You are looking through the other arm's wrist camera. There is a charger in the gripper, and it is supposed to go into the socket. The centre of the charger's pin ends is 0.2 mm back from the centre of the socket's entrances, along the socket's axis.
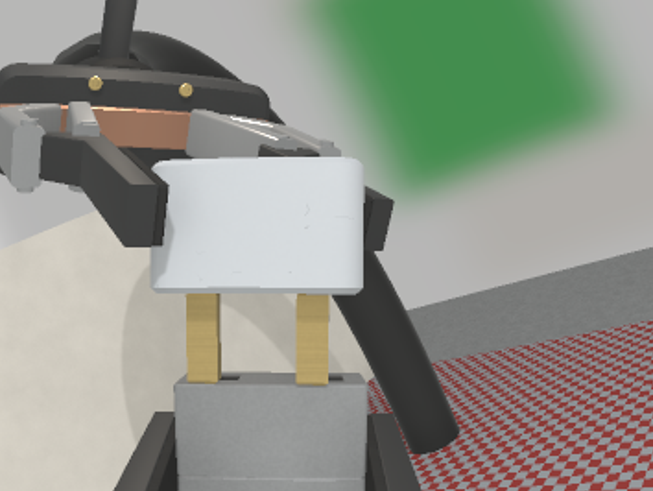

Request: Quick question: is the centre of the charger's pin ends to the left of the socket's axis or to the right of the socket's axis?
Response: Left

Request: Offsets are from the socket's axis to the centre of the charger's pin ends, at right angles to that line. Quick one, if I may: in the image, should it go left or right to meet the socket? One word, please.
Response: right

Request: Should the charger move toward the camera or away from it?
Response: away

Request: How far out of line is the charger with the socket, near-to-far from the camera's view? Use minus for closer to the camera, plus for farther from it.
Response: -6.1 mm

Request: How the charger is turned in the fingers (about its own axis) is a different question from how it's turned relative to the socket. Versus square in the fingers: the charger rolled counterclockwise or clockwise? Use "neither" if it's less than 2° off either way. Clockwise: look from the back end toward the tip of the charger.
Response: Clockwise

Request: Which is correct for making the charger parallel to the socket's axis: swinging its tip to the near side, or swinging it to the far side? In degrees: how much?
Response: 0°

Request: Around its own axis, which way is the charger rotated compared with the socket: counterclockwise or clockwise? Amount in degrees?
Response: Clockwise, 3°

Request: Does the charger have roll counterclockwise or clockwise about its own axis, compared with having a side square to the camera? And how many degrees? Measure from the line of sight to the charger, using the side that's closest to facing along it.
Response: Clockwise, 7°

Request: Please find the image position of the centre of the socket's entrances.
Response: x=271, y=378

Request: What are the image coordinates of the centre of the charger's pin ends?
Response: x=257, y=383

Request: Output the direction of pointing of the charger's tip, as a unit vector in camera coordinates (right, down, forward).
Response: [-0.01, 0.99, 0.14]

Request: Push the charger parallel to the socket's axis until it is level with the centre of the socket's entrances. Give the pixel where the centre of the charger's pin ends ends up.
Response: x=257, y=383

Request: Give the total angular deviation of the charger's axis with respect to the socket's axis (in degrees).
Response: 0°
